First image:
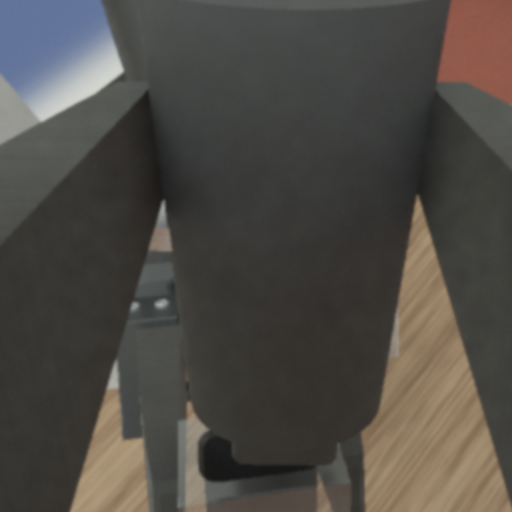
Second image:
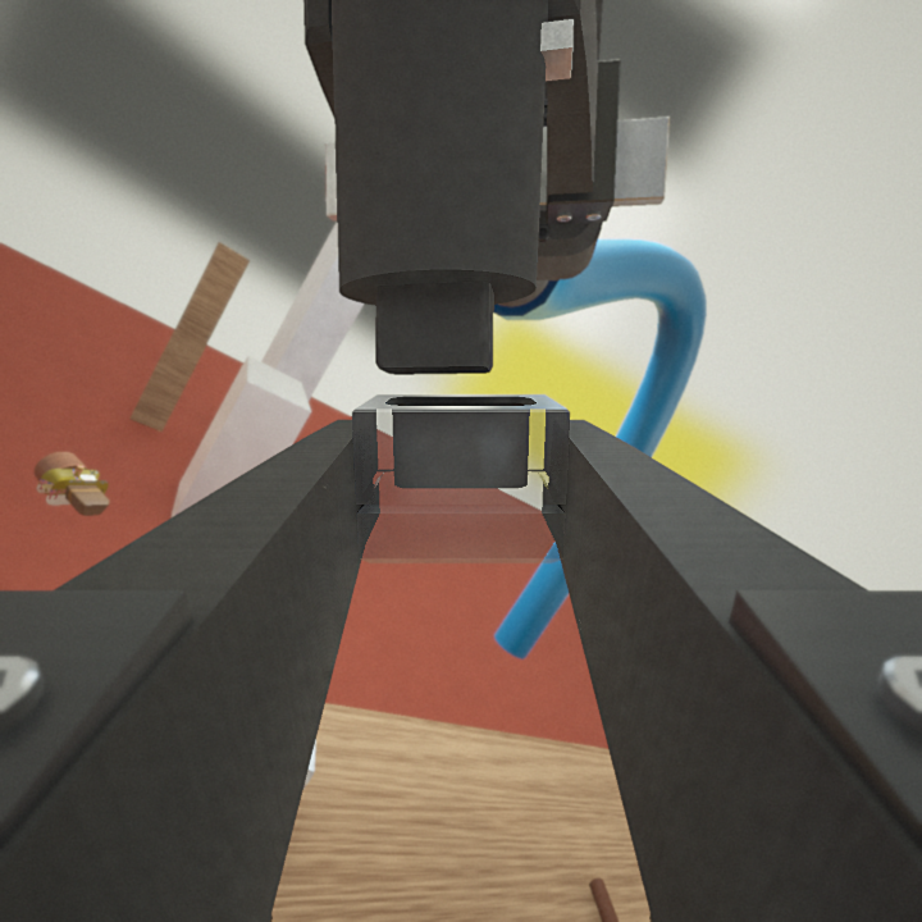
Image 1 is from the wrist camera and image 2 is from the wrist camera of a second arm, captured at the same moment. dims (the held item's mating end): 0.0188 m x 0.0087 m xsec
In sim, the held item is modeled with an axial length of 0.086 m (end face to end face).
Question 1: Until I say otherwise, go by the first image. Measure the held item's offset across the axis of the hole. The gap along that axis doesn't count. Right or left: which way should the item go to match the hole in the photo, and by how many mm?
Left, 4.7 mm

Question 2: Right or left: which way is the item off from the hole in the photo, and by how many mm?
Right, 4.7 mm

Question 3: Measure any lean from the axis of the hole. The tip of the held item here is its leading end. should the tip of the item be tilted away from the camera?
no

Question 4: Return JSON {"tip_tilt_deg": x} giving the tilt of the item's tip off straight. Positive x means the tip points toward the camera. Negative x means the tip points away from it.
{"tip_tilt_deg": -12}

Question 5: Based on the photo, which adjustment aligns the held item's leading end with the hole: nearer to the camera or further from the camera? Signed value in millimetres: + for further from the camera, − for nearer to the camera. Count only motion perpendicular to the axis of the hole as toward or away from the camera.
3.7

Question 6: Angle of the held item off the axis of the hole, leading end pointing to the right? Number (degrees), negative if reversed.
-1

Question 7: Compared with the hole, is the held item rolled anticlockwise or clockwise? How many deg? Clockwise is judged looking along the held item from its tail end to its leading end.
clockwise, 9°

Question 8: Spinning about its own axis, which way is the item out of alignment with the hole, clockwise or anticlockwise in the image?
It's out clockwise.

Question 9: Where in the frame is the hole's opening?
[259, 448]

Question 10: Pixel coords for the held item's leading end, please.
[284, 443]

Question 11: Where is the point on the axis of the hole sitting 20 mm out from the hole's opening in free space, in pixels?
[257, 359]

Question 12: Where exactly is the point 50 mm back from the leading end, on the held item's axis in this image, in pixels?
[289, 225]

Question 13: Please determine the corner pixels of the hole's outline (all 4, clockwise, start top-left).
[202, 433], [308, 419], [320, 464], [204, 480]

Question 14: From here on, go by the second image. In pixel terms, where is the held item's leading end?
[435, 370]

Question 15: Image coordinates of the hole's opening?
[461, 400]

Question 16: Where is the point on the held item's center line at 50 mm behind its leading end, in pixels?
[437, 63]

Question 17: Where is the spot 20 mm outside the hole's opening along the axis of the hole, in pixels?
[461, 267]

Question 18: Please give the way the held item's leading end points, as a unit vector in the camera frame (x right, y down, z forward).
[-0.01, 1.00, 0.03]

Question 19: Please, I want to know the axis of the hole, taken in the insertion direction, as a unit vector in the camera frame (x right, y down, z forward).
[0.00, 0.97, 0.23]

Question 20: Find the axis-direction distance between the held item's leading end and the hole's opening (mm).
4.4 mm

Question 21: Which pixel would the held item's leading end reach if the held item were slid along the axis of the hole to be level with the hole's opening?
[435, 397]

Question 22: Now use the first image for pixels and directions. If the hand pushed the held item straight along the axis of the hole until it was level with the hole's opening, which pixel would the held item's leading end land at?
[285, 462]

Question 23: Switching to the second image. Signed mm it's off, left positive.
4.1 mm
